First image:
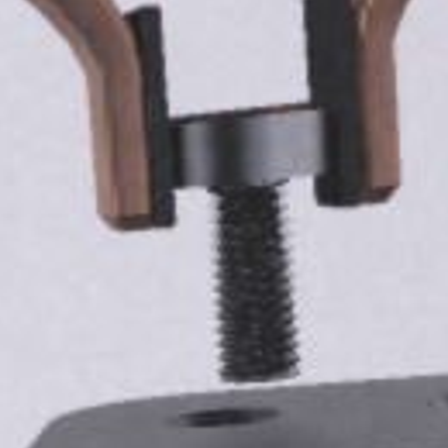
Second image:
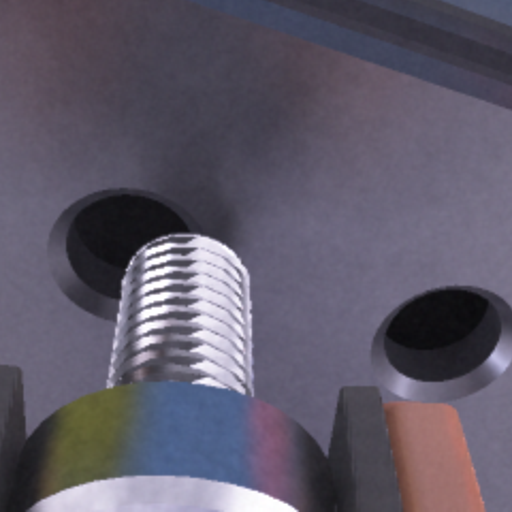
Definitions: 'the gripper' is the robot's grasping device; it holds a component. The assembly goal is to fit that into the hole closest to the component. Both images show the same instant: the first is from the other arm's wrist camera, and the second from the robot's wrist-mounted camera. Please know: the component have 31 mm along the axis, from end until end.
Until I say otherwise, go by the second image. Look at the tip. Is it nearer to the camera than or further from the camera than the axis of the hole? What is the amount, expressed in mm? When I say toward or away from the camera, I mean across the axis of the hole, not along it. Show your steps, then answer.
The second image: tip at x=186, y=281, hole at x=128, y=259
The first image: tip at x=260, y=377, hole at x=223, y=417
Let g be the gap along the axis, d the offset away from the second image's camera, and s the offset to the right in the second image
s ≈ 4.8 mm
In the second image it looks 1.1 mm out along the axis: 0.56 g + 0.82 d - 0.04 s = 1.1
In the first image it looks 4.3 mm out along the axis: 0.99 g - 0.15 d + 0.03 s = 4.3
Solving: g = 4.0 mm, d = -1.2 mm
=> 1.2 mm nearer
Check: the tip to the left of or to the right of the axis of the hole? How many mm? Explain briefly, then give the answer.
Tip at x=186, y=281, hole at x=128, y=259
Gap along the axis ≈ 4.1 mm
Pushed straight in, it lands at x=188, y=253
Its miss has a component of 58.7 px to the right
Scale that way ≈ 12.12 px/mm
Offset = 58.7 / 12.12 = 4.8 mm
=> 4.8 mm right
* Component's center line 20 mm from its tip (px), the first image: x=248, y=206
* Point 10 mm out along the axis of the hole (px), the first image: x=217, y=332
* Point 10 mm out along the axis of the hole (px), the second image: x=117, y=332
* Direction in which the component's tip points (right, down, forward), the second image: [0.00, -0.32, 0.95]
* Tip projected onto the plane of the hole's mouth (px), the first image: x=262, y=411
